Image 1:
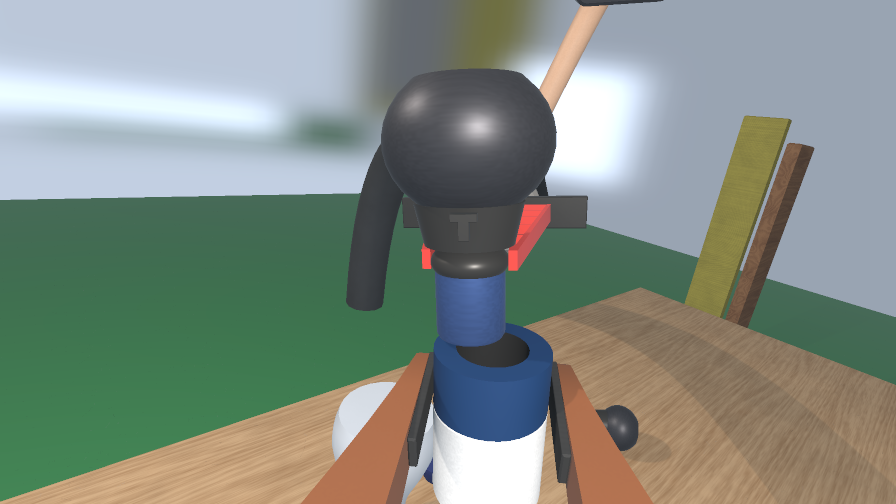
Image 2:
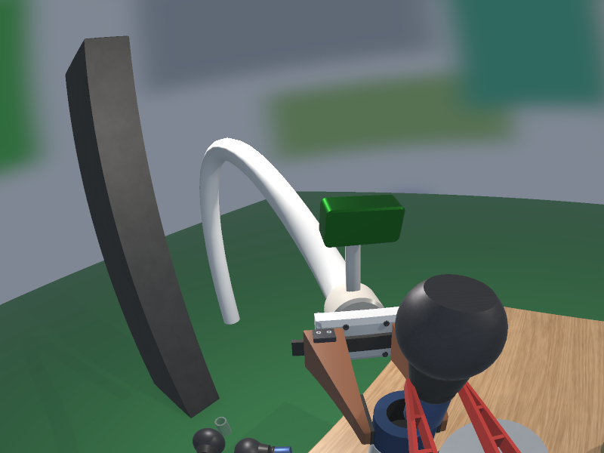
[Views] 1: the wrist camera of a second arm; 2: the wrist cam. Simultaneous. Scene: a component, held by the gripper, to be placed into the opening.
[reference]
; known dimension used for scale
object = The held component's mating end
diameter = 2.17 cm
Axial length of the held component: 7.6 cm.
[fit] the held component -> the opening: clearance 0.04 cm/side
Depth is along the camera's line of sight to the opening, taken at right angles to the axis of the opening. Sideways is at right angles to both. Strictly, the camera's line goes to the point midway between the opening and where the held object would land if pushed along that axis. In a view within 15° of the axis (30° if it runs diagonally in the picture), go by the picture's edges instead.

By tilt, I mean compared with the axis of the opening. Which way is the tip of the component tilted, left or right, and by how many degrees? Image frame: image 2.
Left, 4 degrees
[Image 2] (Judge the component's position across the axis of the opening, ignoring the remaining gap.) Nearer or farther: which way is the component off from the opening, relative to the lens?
Nearer
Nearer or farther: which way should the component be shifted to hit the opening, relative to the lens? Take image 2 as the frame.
Farther
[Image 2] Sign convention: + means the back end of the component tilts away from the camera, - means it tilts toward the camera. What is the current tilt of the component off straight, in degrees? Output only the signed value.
-2
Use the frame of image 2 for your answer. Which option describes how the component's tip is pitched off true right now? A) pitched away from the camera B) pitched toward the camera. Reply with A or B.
A
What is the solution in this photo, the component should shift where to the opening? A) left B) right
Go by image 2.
A
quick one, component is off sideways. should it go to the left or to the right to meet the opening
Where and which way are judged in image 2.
to the left
